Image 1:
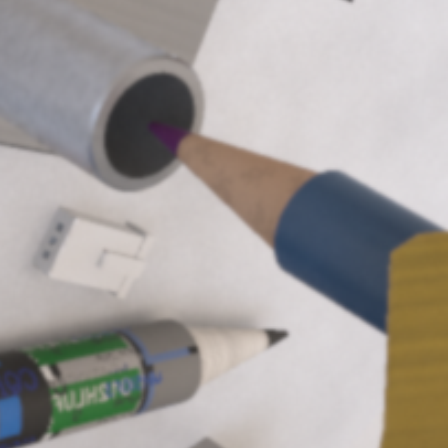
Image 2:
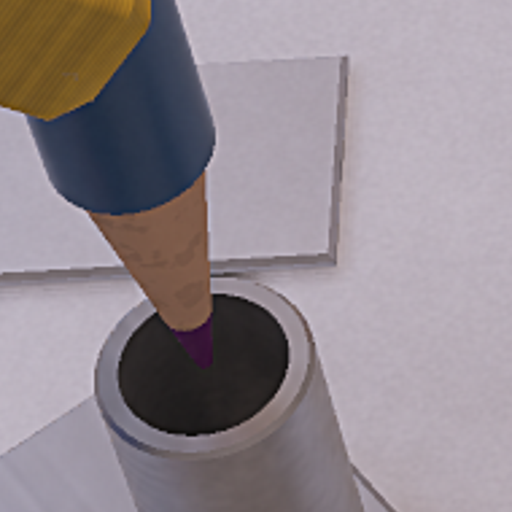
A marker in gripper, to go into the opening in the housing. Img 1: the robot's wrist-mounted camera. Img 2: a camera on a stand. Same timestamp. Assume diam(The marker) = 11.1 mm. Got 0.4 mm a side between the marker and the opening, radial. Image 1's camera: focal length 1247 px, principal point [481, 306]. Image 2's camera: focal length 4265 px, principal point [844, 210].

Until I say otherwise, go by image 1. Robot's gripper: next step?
It's lined up and straight, so push it straight in.
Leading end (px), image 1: [152, 125]
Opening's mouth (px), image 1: [150, 126]
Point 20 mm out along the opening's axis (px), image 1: [285, 204]
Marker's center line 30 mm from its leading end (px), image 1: [360, 249]
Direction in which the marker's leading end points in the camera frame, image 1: [-0.77, -0.45, 0.46]
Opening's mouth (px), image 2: [203, 364]
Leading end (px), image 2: [204, 361]
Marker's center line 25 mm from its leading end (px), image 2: [127, 137]
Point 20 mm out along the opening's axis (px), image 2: [144, 187]
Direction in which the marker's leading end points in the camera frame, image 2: [0.08, 0.60, 0.80]
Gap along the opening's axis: 0 mm
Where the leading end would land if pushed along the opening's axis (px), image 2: [205, 363]
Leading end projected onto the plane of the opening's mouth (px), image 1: [151, 125]
